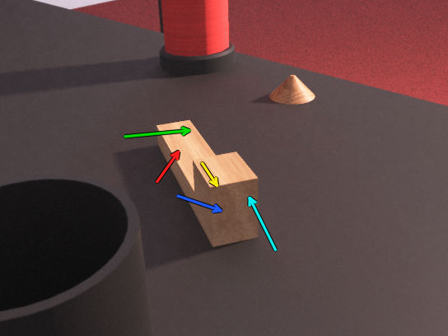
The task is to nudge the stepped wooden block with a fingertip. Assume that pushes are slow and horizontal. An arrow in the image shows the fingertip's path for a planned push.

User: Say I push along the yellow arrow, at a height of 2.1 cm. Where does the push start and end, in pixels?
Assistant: From [202, 163] to [216, 185]

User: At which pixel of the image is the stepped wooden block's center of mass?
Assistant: [204, 175]

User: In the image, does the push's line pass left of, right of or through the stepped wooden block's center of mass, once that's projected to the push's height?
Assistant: Through it

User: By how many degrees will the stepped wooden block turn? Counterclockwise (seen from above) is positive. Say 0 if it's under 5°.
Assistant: 0
